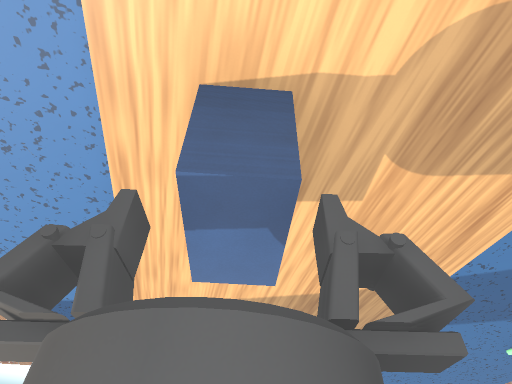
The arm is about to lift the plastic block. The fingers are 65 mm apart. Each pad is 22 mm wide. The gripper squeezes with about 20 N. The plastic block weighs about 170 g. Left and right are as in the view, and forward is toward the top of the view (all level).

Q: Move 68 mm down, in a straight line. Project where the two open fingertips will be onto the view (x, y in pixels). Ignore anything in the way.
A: (177, 109) and (302, 112)

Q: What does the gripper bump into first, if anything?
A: The plastic block
